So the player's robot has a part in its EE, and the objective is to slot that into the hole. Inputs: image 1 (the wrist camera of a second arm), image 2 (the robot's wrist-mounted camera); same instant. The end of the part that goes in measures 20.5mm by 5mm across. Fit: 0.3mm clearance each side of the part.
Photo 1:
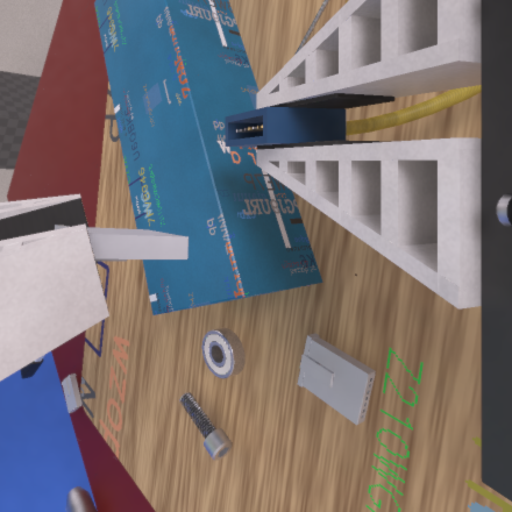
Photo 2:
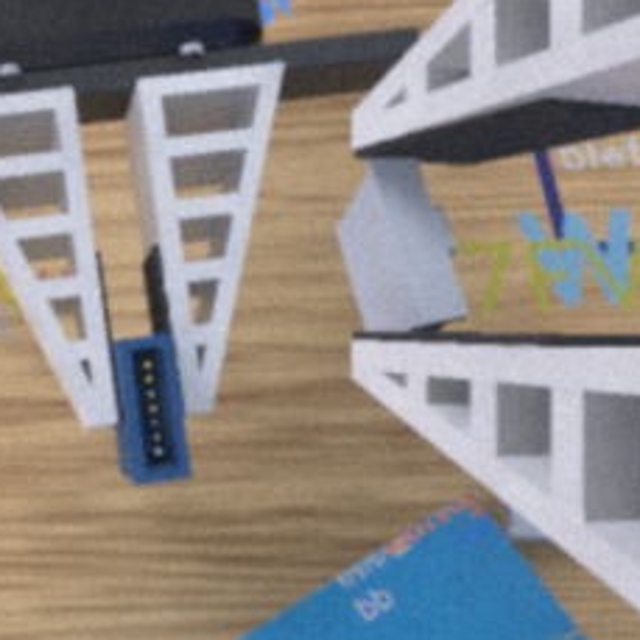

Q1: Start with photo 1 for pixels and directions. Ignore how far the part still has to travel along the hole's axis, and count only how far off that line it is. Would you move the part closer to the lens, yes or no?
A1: No

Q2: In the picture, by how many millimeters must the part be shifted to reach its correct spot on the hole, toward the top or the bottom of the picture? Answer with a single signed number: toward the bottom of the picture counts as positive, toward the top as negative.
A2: -30.4 mm

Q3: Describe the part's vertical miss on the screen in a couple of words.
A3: Too far down

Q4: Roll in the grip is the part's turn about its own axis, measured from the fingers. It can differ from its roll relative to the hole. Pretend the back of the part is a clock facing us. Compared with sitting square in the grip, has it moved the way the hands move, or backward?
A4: It has moved backward, 13°.

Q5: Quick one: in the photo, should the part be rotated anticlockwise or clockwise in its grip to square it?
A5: It should be rotated clockwise in its grip.

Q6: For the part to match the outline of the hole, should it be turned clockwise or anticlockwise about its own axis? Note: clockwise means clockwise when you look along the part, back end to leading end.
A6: clockwise

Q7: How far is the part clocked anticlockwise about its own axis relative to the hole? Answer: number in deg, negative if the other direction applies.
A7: 4

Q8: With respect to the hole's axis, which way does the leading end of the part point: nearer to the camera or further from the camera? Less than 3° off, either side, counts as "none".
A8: further

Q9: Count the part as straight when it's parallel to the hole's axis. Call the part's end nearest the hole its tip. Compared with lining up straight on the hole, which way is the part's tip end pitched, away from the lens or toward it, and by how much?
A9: Away from the lens, 12°
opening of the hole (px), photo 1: (244, 128)
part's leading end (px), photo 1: (166, 243)
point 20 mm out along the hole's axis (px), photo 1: (179, 127)
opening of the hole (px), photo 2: (154, 408)
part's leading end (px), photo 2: (371, 291)
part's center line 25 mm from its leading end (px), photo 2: (417, 235)
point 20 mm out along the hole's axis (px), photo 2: (173, 412)
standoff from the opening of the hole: 28.2 mm
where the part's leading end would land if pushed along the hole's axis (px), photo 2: (313, 306)
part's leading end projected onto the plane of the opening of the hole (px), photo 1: (270, 238)
